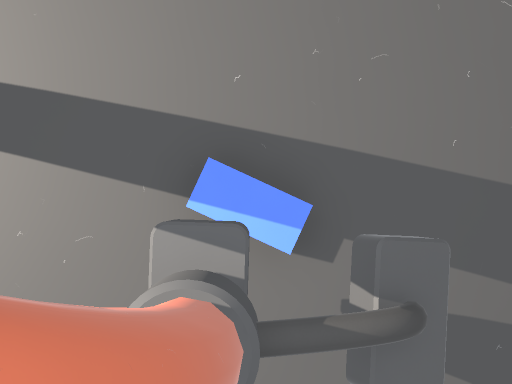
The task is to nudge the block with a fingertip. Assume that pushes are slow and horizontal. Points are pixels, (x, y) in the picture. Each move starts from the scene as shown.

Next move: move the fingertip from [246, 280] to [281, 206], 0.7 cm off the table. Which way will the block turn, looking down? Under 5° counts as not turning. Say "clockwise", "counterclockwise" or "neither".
counterclockwise

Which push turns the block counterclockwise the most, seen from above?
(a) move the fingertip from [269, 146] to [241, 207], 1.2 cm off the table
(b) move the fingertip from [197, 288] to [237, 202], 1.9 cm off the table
(a)

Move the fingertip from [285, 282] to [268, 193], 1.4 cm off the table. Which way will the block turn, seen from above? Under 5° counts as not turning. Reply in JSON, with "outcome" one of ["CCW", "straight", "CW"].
{"outcome": "CCW"}

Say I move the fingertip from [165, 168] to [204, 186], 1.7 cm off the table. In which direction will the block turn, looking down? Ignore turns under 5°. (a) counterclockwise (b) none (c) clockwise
b
